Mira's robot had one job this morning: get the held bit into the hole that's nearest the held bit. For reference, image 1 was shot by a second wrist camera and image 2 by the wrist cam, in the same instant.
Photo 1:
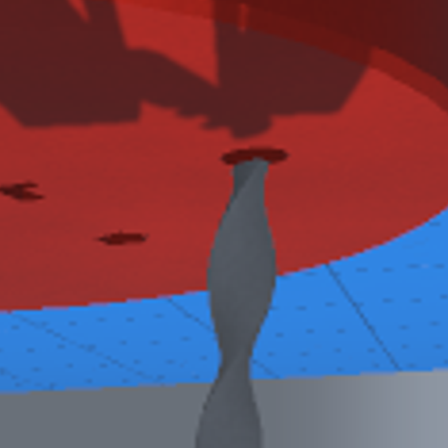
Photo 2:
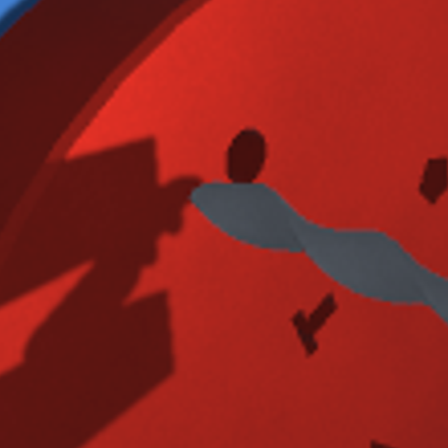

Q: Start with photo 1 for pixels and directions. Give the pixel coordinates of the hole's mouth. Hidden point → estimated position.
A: (254, 157)
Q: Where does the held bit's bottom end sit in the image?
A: (250, 168)
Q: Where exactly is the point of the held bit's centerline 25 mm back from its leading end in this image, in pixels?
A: (229, 439)
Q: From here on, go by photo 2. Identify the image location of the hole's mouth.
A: (246, 157)
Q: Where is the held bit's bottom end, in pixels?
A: (211, 194)
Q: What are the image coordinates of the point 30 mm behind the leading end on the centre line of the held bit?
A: (426, 286)
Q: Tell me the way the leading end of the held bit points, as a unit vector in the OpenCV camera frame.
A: [-0.78, -0.19, 0.60]
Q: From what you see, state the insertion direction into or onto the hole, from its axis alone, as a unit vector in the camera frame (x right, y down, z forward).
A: [-0.78, -0.12, 0.62]
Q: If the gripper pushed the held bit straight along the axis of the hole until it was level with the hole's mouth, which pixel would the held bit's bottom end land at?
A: (190, 188)
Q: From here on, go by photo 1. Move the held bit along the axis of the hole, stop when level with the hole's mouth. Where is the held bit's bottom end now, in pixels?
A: (250, 131)
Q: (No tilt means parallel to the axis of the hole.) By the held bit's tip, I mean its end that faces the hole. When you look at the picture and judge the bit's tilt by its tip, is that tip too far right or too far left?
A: The tip is too far right.
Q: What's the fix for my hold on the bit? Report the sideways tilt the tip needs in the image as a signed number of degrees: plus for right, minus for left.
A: -5°
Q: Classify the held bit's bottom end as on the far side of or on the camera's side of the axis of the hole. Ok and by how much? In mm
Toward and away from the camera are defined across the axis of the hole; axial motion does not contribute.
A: Camera's side, 8.8 mm
